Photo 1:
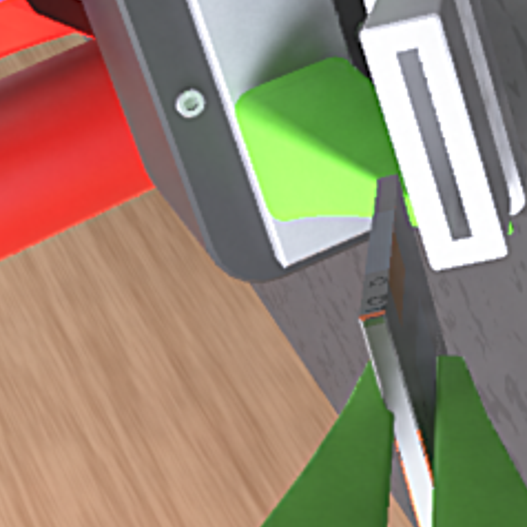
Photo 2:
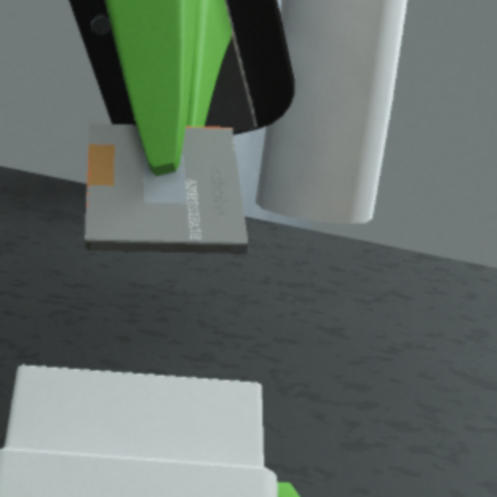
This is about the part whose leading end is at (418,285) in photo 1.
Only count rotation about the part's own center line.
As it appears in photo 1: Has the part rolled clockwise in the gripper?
no
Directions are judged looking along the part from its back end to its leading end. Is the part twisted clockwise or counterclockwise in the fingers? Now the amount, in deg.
counterclockwise, 18 degrees
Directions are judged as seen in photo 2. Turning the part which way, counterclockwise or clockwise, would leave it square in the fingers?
counterclockwise
